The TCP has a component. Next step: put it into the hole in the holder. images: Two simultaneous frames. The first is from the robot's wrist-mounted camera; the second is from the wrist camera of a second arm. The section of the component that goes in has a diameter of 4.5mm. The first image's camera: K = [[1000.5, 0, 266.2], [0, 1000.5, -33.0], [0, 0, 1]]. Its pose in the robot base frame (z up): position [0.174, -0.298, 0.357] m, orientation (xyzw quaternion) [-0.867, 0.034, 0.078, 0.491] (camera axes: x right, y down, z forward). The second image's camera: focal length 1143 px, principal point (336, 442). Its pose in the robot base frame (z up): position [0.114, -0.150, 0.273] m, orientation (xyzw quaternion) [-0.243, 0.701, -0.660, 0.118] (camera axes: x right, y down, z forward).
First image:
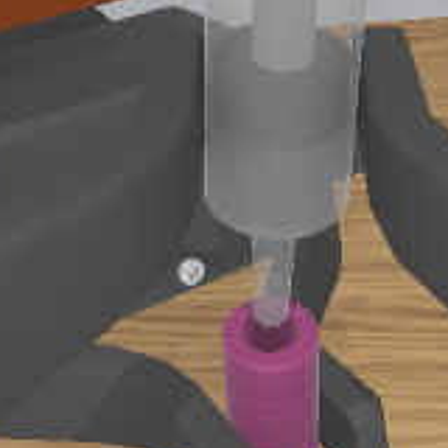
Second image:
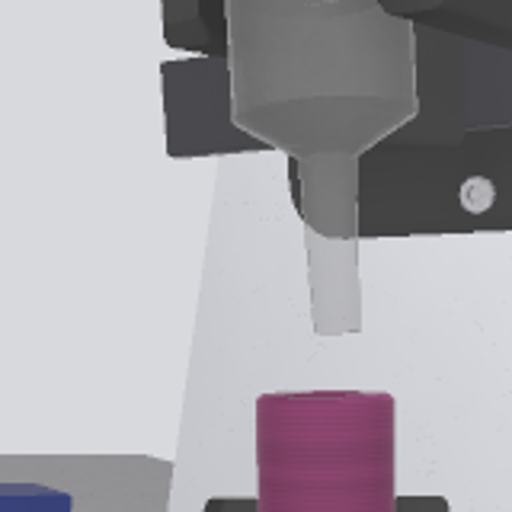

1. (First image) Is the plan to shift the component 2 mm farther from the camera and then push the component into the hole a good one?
Not yet. Tilt the component's back end 3 degrees left, pivoting on its tip. Then make that move, and slide it straight in.
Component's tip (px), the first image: (270, 313)
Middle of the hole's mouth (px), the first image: (270, 330)
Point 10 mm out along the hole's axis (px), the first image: (268, 259)
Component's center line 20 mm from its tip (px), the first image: (277, 160)
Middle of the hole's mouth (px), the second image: (325, 394)
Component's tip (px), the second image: (337, 333)
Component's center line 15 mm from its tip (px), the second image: (326, 136)
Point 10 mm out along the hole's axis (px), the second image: (323, 261)
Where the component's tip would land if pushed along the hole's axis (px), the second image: (337, 392)
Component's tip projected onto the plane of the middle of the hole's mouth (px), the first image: (271, 345)
